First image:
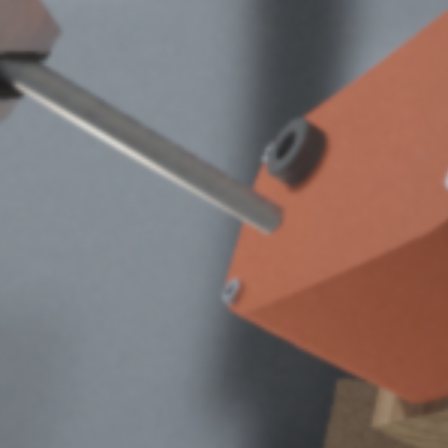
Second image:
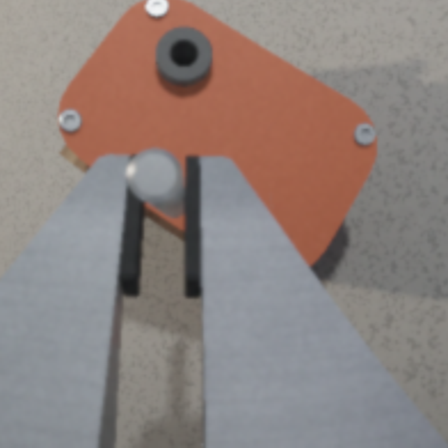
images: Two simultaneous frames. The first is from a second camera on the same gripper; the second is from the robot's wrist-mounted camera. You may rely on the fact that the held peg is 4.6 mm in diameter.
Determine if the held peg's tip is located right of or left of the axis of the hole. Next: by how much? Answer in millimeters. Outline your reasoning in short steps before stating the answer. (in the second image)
Tip at (174, 206), hole at (184, 53)
Gap along the axis ≈ 7.3 mm
Pushed straight in, it lands at (174, 207)
Its miss has a component of 8.4 px left
Scale that way ≈ 4.92 px/mm
Offset = 8.4 / 4.92 = 1.7 mm
So: left, 1.7 mm

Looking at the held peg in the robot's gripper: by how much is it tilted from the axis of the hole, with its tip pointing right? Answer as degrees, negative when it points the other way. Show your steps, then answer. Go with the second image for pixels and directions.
Tip at (174, 206)
50 mm back along its center line: (162, 187)
If it were straight, that would be at (168, 193)
The difference has a component of 6.4 px left
At about 9.63 px/mm, that's 6.4 / 9.63 = 0.7 mm
Its back end leans asin(0.7 / 50) = 1° that way, so its tip points right
So: 1

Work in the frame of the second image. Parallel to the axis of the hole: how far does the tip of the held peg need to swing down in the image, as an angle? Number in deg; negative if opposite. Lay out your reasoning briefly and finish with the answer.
Tip at (174, 206)
50 mm back along its center line: (162, 187)
If it were straight, that would be at (168, 193)
The difference has a component of 5.6 px up in the image
At about 9.27 px/mm, that's 5.6 / 9.27 = 0.6 mm
Its back end leans asin(0.6 / 50) = 1° that way, so its tip points down in the image
So: -1

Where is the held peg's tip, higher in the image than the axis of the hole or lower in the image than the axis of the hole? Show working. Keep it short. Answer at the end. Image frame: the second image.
Tip at (174, 206), hole at (184, 53)
Gap along the axis ≈ 7.3 mm
Pushed straight in, it lands at (174, 207)
Its miss has a component of 155.2 px down in the image
Scale that way ≈ 4.76 px/mm
Offset = 155.2 / 4.76 = 32.6 mm
So: lower
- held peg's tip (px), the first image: (277, 221)
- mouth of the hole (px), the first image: (285, 145)
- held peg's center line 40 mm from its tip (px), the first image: (39, 81)
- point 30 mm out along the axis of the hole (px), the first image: (151, 60)
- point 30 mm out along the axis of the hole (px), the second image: (184, 1)
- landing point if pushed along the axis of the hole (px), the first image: (314, 244)

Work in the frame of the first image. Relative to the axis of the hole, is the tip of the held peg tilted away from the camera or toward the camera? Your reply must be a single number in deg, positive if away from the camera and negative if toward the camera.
-1
